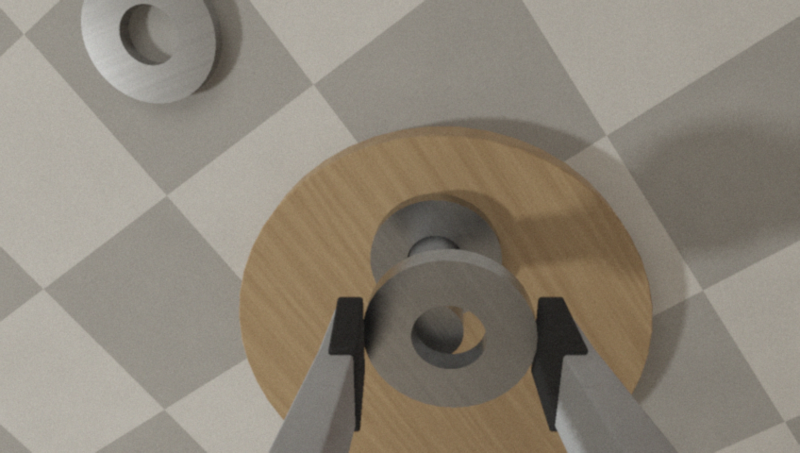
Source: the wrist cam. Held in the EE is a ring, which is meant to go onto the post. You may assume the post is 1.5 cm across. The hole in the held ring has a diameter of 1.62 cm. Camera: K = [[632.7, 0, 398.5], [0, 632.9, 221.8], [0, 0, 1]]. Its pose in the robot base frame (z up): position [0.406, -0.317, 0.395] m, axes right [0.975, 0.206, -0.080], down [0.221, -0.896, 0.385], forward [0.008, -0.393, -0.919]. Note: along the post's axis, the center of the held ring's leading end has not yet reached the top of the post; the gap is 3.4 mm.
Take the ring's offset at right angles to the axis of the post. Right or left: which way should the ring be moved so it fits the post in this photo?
left
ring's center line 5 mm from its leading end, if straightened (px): (449, 336)

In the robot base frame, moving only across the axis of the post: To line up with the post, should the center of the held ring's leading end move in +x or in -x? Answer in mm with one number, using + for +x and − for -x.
-3.1
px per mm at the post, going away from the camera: 3.7
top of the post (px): (431, 332)
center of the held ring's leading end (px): (449, 323)
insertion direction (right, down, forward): [0.08, -0.39, 0.92]

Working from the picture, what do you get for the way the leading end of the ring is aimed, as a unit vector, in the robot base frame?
[0.03, 0.03, -1.00]
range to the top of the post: 14.8 cm
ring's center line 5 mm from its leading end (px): (448, 336)

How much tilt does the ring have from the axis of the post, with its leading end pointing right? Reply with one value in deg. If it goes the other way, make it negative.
2
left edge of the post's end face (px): (398, 330)

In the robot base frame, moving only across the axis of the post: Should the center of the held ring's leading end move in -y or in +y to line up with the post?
-y

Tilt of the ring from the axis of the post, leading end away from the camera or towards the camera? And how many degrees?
towards, 1°

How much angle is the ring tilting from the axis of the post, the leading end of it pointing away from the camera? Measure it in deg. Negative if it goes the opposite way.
-1

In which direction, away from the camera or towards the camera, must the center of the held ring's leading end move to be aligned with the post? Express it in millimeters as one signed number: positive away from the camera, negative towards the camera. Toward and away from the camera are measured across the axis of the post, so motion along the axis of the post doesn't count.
4.6

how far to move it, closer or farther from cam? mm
farther, 4.6 mm
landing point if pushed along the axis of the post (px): (449, 315)
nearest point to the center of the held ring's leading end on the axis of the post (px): (430, 340)

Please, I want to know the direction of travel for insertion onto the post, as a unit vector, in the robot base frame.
[0.00, 0.00, -1.00]
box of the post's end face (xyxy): [398, 303, 463, 359]
